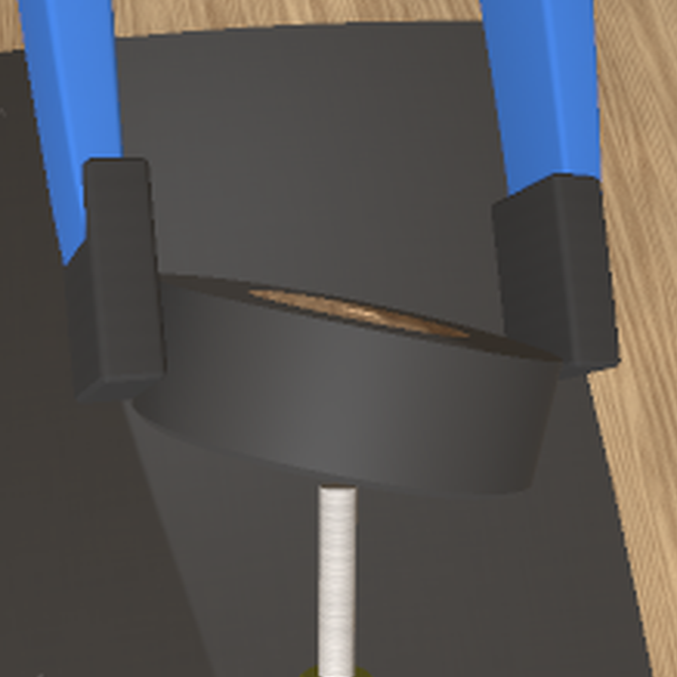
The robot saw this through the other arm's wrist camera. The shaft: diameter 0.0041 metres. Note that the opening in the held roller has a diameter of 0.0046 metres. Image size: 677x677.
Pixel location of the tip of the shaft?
(338, 486)

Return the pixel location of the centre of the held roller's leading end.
(332, 442)

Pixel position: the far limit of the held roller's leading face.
(333, 412)

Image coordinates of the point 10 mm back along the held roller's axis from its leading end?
(352, 346)

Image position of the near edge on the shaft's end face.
(338, 490)

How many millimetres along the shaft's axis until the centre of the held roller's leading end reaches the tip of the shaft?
6.5 mm

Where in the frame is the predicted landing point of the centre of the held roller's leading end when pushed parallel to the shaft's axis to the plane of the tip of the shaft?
(331, 505)

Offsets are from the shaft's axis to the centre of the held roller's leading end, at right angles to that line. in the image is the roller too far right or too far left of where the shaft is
too far left

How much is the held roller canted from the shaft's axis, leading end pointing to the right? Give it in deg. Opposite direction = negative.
-11.0

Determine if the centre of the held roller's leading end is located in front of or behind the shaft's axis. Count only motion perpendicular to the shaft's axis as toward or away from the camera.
in front

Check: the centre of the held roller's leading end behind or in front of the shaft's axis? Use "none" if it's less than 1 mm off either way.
in front
